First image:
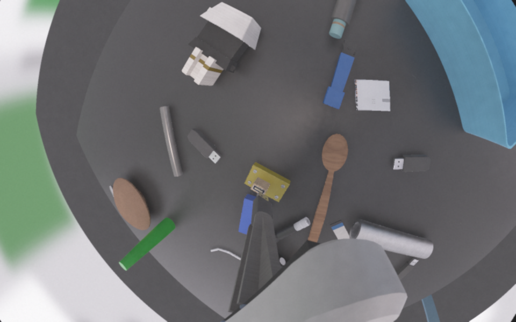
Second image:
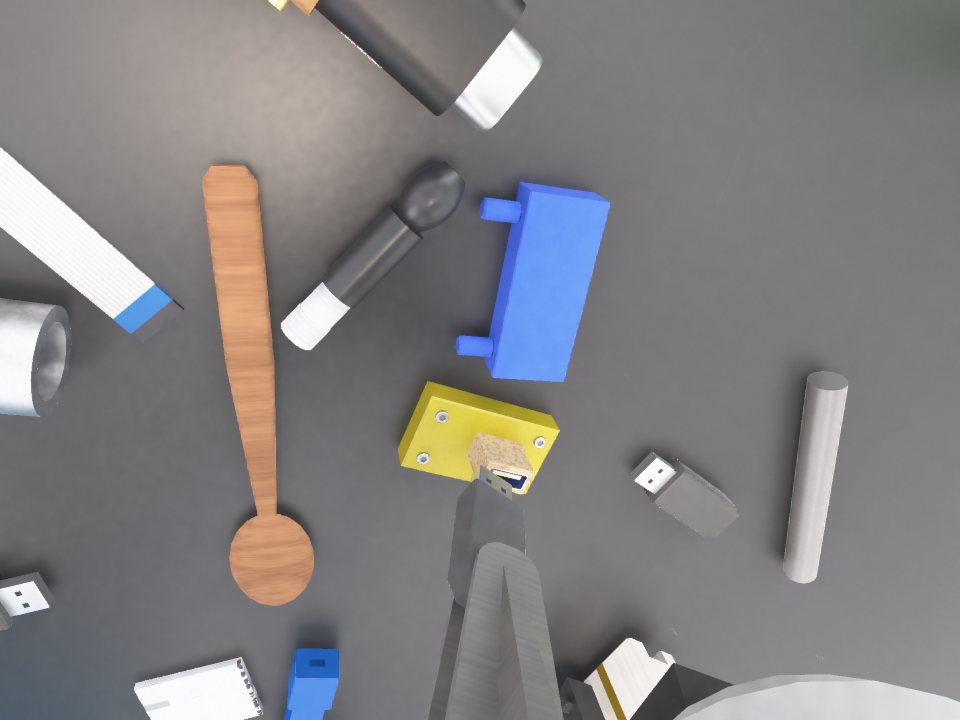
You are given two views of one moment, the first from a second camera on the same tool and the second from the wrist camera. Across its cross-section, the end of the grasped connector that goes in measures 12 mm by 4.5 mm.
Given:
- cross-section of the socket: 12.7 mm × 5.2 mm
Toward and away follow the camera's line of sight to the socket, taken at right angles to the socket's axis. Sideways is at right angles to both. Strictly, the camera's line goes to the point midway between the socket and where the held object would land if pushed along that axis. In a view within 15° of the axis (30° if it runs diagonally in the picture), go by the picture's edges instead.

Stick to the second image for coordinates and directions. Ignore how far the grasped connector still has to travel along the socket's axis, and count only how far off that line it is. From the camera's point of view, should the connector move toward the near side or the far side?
Toward the far side.

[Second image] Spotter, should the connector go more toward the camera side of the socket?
No

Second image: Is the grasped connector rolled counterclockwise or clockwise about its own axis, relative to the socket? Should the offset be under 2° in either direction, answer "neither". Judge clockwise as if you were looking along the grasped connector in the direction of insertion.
Clockwise

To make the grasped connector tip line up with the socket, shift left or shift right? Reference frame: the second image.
Right

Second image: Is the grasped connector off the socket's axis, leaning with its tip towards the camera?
No

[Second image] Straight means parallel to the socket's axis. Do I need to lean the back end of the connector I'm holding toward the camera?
No.

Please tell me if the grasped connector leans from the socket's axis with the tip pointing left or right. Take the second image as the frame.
Right

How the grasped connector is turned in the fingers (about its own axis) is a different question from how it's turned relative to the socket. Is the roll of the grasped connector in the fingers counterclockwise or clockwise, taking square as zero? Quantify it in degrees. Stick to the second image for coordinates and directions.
Clockwise, 14°
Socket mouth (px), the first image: (258, 189)
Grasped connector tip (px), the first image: (262, 195)
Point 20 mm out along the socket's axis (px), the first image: (252, 198)
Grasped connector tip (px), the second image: (491, 479)
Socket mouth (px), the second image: (506, 478)
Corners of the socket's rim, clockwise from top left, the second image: (491, 467), (527, 476), (520, 489), (484, 481)
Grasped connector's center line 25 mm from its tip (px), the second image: (489, 533)
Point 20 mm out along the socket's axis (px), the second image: (523, 522)
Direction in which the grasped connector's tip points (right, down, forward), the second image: [0.04, -0.39, 0.92]
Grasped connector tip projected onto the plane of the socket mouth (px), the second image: (488, 471)
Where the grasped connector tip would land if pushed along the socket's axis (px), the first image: (263, 193)
